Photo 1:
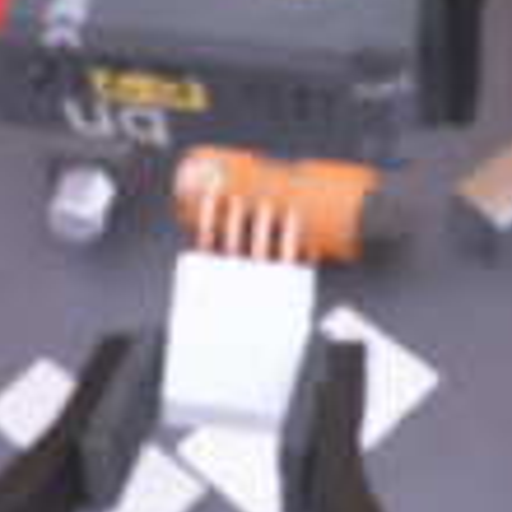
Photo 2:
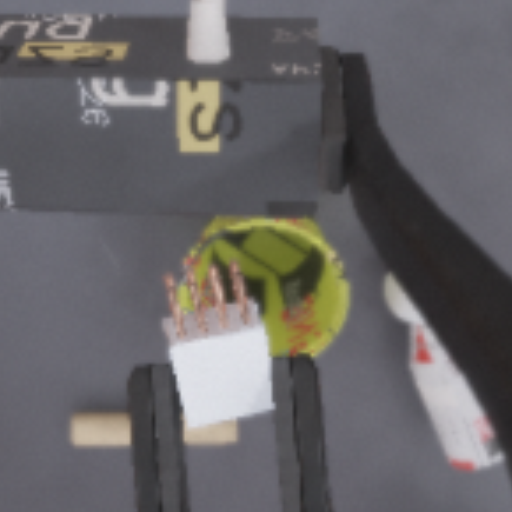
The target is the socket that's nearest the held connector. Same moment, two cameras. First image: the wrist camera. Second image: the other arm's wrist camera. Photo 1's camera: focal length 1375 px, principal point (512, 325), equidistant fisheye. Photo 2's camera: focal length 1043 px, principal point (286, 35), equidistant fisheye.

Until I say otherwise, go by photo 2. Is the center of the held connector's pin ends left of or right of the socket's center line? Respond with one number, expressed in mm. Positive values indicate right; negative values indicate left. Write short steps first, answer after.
Leading end at (202, 274), socket at (210, 192)
Gap along the axis ≈ 11.4 mm
Pushed straight in, it lands at (200, 187)
Its miss has a component of 10.0 px left
Scale that way ≈ 9.31 px/mm
Offset = 10.0 / 9.31 = 1.1 mm
=> -1.1
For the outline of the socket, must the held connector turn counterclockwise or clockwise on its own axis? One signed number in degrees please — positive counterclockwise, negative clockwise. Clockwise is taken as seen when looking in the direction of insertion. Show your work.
Across its leading end, its midline runs from (166, 282) to (238, 266)
Matched to the socket, that would run from (166, 277) to (239, 271)
So it's rolled about 14° clockwise
=> 14
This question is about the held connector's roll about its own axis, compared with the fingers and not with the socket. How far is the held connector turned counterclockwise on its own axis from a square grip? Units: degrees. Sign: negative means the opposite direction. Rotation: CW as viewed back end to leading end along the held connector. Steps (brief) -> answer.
Across its leading end, its midline runs from (166, 282) to (238, 266)
Square in the fingers, that would run from (166, 277) to (239, 271)
So it's rolled about 14° clockwise
=> -14
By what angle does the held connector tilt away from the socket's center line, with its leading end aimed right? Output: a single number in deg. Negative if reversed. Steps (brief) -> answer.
Leading end at (202, 274)
20 mm back along its center line: (228, 401)
If it were straight, that would be at (207, 405)
The difference has a component of 21.4 px right
At about 8.09 px/mm, that's 21.4 / 8.09 = 2.6 mm
Its back end leans asin(2.6 / 20) = 7° that way, so its leading end points left
=> -7
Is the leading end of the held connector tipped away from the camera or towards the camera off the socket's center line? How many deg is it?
1° towards
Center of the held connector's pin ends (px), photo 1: (250, 208)
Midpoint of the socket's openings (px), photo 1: (289, 103)
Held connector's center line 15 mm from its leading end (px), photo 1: (234, 360)
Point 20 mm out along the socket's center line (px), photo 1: (240, 286)
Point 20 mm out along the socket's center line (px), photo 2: (214, 339)
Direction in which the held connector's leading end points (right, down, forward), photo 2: [-0.12, -0.91, -0.40]
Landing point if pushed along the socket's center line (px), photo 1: (277, 107)
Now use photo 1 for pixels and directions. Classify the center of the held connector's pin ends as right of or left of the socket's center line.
Left
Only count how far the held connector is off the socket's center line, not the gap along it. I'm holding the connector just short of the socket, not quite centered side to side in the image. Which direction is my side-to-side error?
Leftward.
